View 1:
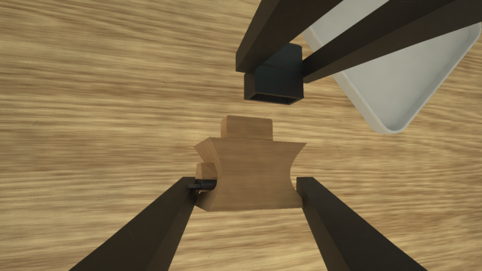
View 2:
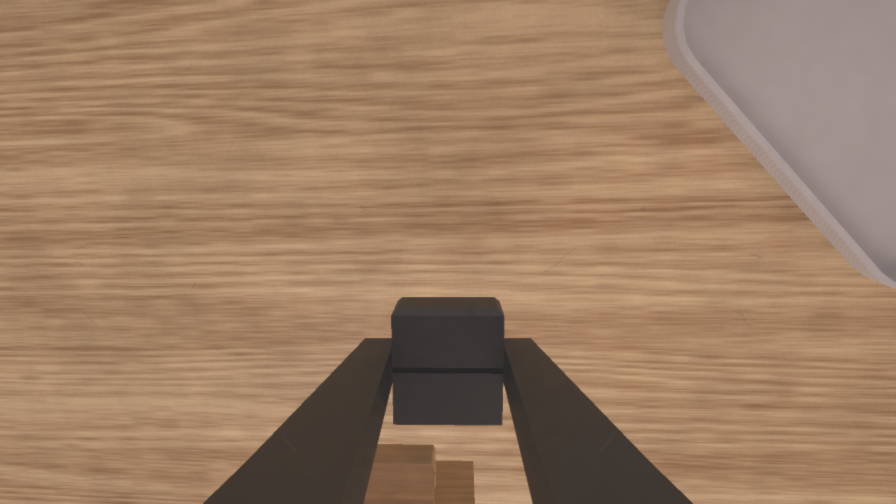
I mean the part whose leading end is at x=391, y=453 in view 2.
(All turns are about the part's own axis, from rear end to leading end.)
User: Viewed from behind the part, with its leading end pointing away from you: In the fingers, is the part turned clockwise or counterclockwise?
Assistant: clockwise
